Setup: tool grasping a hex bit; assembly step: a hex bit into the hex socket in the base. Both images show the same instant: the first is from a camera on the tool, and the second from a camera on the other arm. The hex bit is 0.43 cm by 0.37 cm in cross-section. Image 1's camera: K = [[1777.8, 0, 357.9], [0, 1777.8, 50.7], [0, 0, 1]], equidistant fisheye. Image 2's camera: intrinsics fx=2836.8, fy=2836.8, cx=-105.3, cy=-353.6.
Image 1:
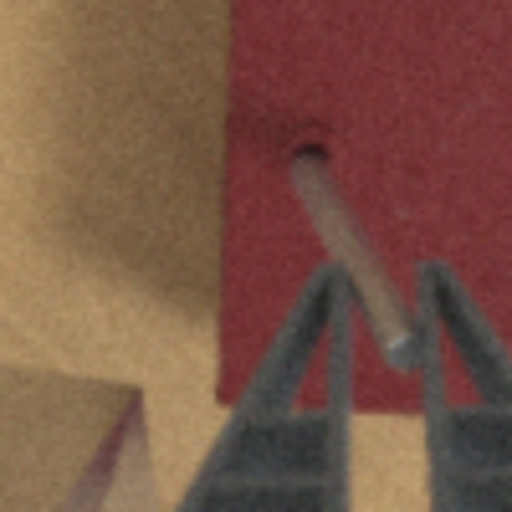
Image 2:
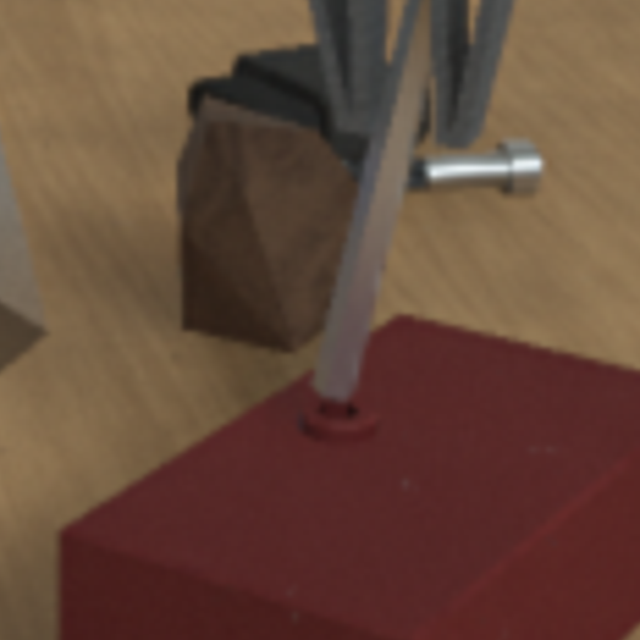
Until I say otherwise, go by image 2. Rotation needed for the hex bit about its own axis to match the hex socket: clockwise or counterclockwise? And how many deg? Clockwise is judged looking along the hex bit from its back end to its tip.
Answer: Hard to tell from this view: probably between 16 deg clockwise and 18 deg counterclockwise. I'd look again from closer, or from another side.

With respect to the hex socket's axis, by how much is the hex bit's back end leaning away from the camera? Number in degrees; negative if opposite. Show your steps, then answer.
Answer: If it were straight, the hex bit would be seen about 68° from end-on
It's seen about 62° from end-on
Its back end leans 68 - 62 = 6° towards the camera, so its tip points away from the camera
Answer: -6

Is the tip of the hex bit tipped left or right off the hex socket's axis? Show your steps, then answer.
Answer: Tip at (331, 390)
30 mm back along its center line: (399, 118)
If it were straight, that would be at (335, 98)
The difference has a component of 63.7 px right
At about 10.42 px/mm, that's 63.7 / 10.42 = 6.1 mm
Its back end leans asin(6.1 / 30) = 12° that way, so its tip points left
Answer: Left

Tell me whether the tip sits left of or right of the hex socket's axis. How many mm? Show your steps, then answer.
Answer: Tip at (331, 390), hex socket at (337, 410)
Gap along the axis ≈ 2.1 mm
Pushed straight in, it lands at (331, 410)
Its miss has a component of 6.3 px left
Scale that way ≈ 10.18 px/mm
Offset = 6.3 / 10.18 = 0.6 mm
Answer: Left, 0.6 mm

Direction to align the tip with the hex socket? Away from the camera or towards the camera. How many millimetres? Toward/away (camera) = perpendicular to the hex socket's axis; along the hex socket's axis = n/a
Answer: Away, 0.1 mm

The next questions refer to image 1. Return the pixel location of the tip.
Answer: (307, 168)

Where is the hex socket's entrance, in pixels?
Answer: (311, 158)

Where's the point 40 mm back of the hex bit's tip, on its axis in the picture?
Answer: (396, 333)

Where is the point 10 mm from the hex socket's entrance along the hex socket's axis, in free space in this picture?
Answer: (310, 193)

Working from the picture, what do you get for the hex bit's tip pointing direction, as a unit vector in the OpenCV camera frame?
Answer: [-0.24, -0.33, 0.92]

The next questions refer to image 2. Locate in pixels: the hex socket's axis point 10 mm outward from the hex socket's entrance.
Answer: (339, 314)

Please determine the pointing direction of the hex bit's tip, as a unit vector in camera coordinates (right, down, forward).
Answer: [-0.17, 0.95, 0.27]

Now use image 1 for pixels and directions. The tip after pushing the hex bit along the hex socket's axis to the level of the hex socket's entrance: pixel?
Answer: (307, 161)
